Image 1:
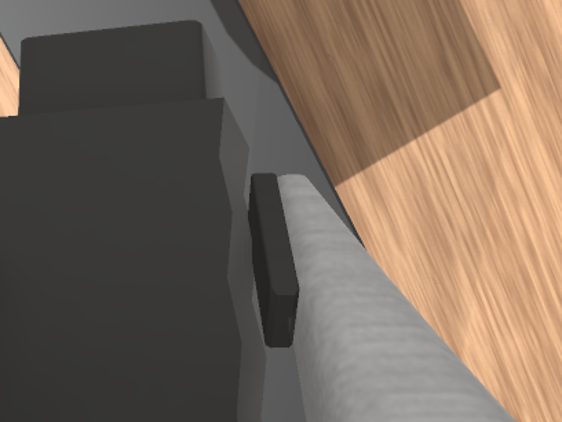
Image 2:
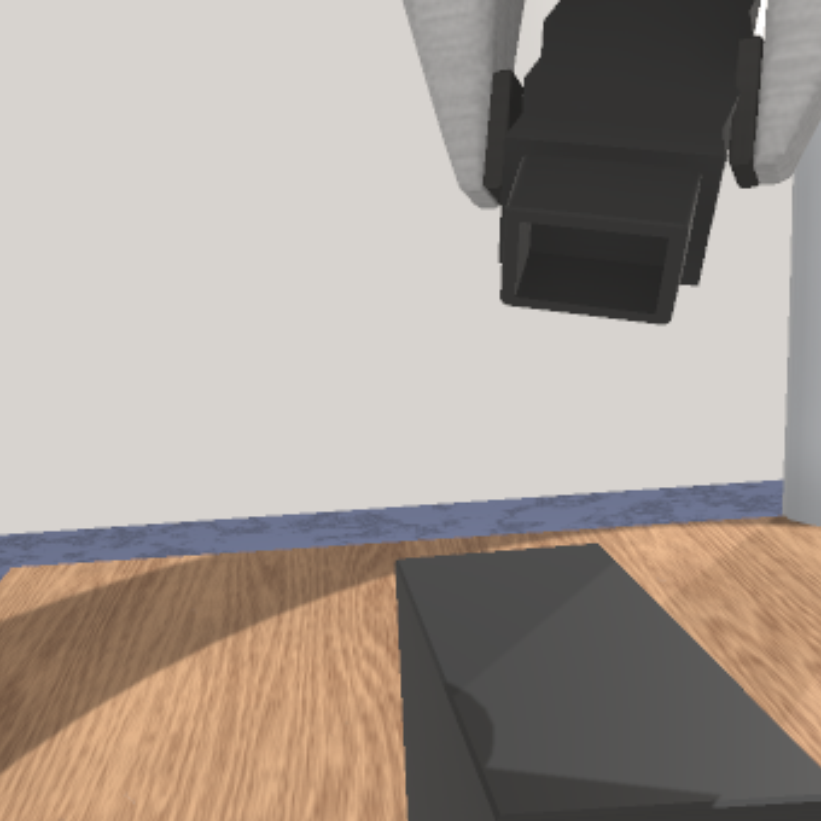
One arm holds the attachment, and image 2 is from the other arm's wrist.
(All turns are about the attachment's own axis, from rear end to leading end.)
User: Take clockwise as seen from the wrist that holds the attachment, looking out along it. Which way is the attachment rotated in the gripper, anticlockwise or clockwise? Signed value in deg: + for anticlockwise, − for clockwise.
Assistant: 14
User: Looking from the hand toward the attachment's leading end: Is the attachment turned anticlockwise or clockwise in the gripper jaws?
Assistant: anticlockwise
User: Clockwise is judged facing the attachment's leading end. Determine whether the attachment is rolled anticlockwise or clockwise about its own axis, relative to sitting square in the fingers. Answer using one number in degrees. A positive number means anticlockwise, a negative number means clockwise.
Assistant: -14
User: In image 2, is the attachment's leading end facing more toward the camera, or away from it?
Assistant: toward
